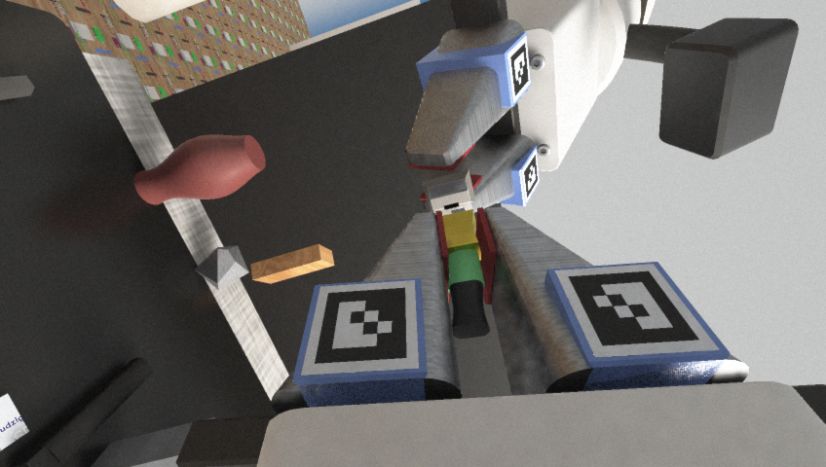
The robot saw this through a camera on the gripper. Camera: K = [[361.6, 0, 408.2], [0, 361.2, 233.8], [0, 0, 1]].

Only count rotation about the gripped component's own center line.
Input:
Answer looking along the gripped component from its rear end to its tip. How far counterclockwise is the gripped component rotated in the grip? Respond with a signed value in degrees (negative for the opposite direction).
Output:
12.4
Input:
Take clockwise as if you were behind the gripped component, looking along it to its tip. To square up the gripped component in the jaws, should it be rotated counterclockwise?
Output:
No
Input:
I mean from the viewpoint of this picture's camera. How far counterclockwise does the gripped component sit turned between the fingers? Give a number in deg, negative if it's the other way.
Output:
12.4
